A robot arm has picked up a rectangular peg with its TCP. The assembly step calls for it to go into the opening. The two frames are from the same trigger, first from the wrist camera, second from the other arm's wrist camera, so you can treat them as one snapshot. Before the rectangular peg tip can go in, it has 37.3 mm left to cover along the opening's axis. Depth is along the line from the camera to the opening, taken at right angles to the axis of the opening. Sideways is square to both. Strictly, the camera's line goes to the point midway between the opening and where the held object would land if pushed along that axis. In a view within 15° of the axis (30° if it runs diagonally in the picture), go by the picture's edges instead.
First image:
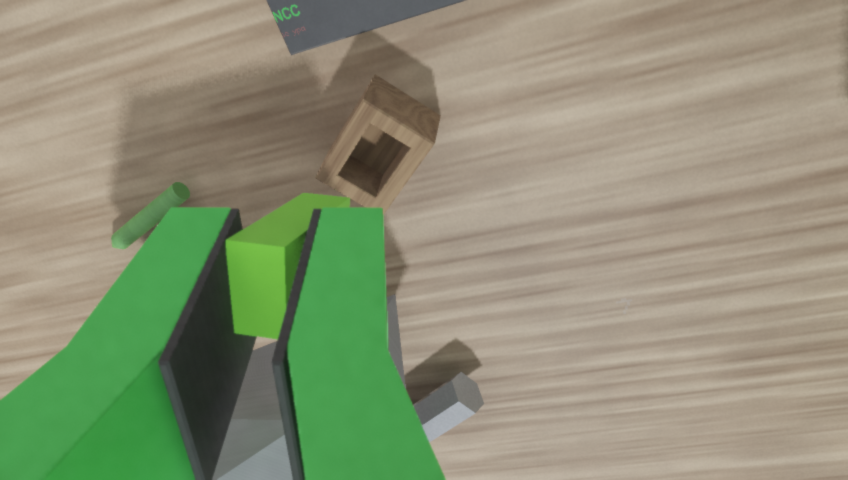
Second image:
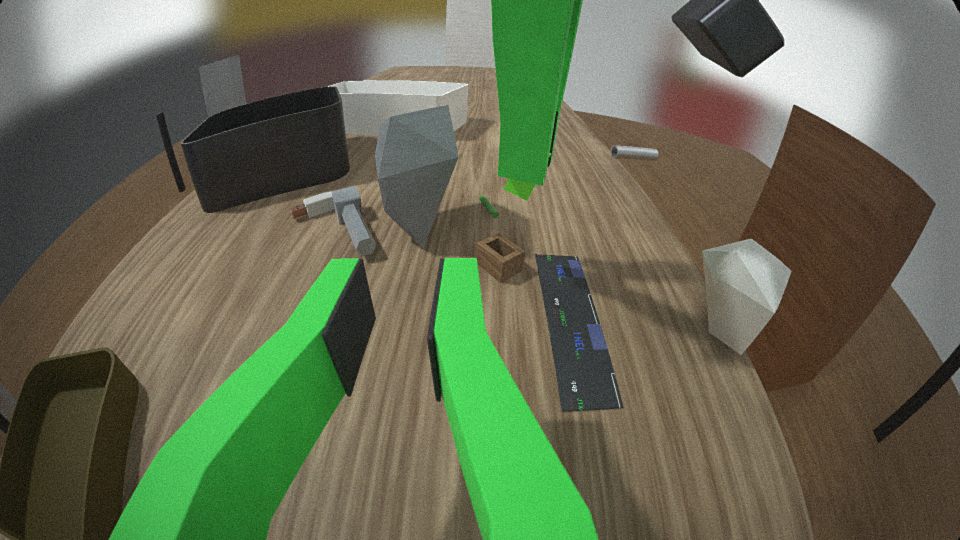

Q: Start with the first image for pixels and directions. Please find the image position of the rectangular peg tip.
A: [326, 233]

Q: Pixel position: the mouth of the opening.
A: [372, 162]

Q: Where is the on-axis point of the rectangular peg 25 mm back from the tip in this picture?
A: [264, 284]

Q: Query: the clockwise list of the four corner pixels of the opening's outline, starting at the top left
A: [370, 123], [410, 148], [375, 197], [337, 175]

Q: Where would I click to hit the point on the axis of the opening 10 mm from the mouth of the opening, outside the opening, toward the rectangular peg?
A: [365, 183]

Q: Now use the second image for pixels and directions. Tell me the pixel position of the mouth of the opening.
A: [500, 246]

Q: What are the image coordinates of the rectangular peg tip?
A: [516, 192]

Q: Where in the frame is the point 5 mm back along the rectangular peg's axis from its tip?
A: [520, 184]

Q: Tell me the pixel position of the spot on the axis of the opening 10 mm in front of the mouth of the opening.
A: [502, 233]

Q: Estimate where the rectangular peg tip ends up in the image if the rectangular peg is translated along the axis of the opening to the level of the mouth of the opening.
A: [509, 247]

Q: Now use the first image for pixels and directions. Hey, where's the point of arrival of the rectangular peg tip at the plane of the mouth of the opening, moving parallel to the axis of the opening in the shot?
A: [364, 141]

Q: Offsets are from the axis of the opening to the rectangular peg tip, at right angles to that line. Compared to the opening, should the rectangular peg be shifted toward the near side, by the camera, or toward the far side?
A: Toward the far side, 4.2 mm.

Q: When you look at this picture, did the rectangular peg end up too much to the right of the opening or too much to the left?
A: left

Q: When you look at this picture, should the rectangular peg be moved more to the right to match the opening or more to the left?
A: right

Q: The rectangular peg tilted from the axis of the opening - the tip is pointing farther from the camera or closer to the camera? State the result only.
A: farther

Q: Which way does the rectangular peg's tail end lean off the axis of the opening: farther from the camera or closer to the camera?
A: closer

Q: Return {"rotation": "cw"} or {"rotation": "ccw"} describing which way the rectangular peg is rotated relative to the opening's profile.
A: {"rotation": "ccw"}

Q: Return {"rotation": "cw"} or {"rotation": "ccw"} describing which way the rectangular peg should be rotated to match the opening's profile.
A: {"rotation": "cw"}

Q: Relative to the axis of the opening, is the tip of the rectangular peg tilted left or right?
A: right

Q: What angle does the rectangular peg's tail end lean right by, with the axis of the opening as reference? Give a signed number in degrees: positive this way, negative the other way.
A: -12.1

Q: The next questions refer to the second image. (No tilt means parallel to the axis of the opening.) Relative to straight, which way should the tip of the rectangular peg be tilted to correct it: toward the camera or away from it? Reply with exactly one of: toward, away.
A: away

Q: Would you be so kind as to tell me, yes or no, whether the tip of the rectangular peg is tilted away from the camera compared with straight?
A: No
